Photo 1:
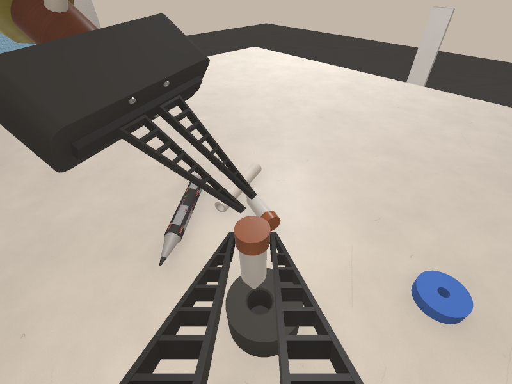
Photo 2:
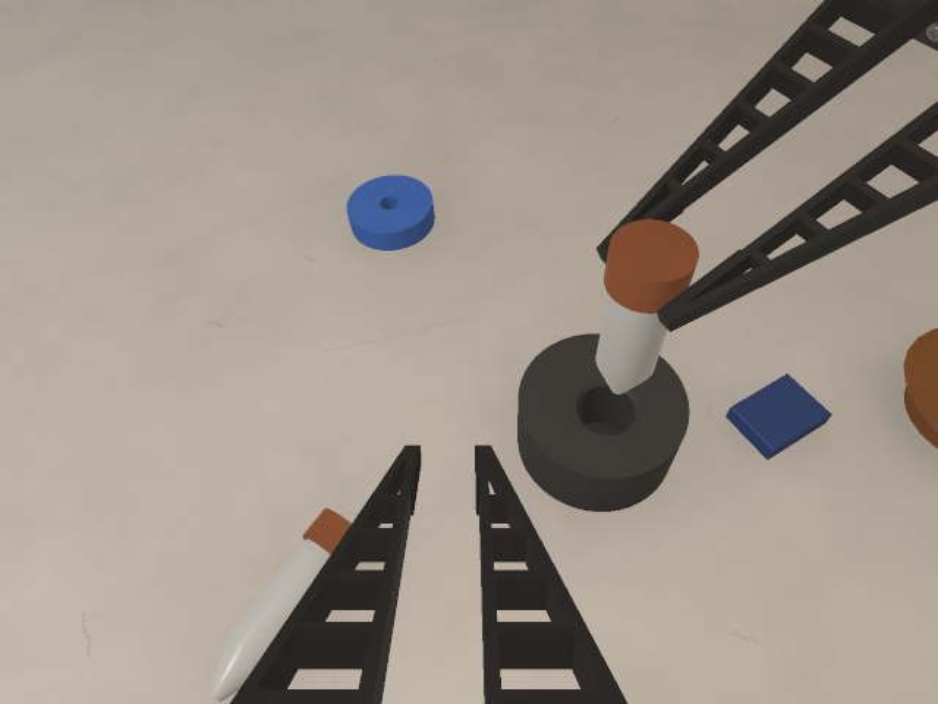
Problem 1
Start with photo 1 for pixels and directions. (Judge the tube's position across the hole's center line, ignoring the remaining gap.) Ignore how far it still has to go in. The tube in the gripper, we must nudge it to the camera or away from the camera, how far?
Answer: To the camera, 2 mm.
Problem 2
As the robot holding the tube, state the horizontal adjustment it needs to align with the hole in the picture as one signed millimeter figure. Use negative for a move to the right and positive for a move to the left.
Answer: -4 mm
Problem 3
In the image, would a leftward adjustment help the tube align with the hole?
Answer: No
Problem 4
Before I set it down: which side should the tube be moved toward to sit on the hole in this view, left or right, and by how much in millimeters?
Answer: Right, 4 millimeters
